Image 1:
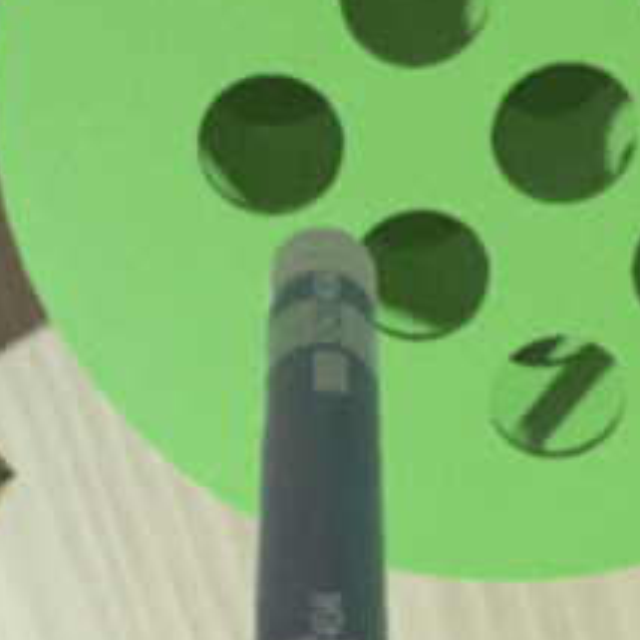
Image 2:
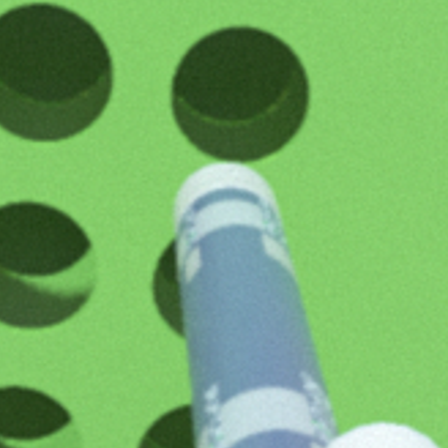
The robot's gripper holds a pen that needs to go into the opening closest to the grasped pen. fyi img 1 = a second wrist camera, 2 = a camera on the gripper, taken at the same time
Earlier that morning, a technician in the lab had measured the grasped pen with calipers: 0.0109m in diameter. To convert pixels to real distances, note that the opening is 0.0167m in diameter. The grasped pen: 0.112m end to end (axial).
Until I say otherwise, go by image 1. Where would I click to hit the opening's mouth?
(271, 145)
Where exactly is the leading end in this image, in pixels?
(321, 272)
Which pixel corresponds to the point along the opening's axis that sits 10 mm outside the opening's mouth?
(269, 183)
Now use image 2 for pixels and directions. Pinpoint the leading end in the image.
(225, 212)
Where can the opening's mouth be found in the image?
(240, 97)
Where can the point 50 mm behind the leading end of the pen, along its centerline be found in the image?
(252, 363)
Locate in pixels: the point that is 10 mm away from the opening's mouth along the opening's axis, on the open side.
(245, 115)
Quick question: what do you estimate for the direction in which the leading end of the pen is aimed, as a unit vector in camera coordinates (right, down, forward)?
[-0.09, -0.42, 0.90]
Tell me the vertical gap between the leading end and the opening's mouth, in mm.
35 mm
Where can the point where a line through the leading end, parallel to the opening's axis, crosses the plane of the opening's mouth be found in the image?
(211, 137)
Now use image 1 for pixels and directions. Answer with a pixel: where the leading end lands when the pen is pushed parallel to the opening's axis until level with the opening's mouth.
(321, 130)
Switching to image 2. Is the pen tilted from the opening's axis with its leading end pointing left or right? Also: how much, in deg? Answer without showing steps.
0.0 deg
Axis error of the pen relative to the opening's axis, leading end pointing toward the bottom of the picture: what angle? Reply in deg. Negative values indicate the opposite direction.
0.0
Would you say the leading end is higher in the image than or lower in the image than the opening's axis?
lower
